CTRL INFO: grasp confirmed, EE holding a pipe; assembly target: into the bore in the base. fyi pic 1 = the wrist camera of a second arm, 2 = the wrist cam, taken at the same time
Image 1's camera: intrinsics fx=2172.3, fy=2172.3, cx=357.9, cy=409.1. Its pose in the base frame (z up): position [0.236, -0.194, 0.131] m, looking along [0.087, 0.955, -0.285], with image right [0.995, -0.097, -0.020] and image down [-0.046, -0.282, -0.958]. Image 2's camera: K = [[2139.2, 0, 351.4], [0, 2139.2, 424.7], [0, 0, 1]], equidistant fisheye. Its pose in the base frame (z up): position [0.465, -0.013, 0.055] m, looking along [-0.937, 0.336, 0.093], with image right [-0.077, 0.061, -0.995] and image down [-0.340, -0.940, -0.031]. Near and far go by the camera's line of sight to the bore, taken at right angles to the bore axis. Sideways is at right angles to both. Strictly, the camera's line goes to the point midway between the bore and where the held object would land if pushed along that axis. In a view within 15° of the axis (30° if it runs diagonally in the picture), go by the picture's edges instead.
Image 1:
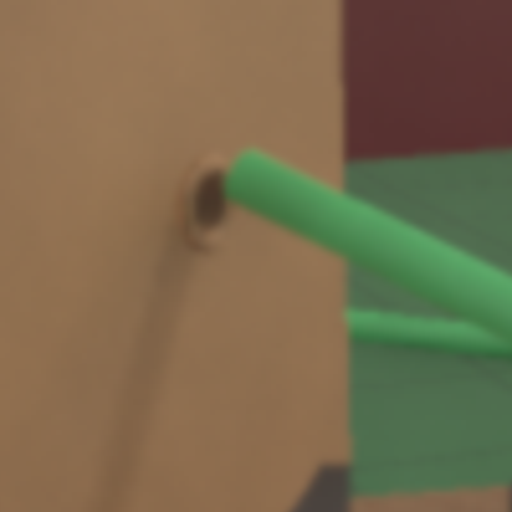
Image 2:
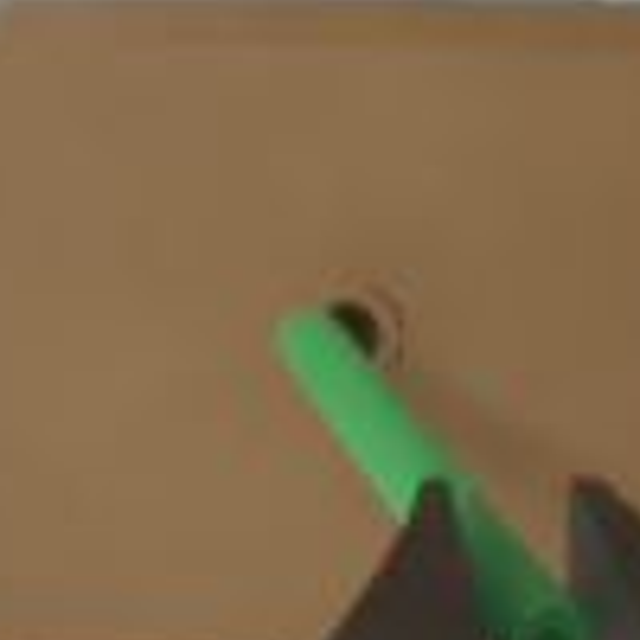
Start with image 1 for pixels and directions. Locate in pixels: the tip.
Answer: (242,175)

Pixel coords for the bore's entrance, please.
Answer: (214,205)

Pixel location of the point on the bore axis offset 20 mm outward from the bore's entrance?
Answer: (348,219)

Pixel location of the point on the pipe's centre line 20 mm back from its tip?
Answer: (371,240)

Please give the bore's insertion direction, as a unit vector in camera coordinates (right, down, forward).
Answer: [-0.85, -0.14, 0.51]

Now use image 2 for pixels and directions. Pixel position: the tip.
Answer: (309,339)

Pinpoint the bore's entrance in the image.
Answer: (348,337)

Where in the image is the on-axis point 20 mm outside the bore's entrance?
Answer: (329,388)

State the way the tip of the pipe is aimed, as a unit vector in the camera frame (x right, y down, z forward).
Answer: [-0.23, -0.30, 0.93]

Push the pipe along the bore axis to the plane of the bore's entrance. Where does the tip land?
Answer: (314,330)

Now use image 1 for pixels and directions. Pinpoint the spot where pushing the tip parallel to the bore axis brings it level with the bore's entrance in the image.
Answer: (216,173)

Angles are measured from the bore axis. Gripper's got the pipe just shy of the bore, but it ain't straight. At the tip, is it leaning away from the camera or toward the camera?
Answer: Toward

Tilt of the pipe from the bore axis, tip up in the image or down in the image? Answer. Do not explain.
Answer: Up

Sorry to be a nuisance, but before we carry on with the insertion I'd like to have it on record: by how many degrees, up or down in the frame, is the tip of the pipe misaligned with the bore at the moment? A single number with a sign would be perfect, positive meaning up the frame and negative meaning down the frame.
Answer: +18.2°

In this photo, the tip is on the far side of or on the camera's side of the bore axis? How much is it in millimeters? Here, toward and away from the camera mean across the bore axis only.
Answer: Camera's side, 0.2 mm
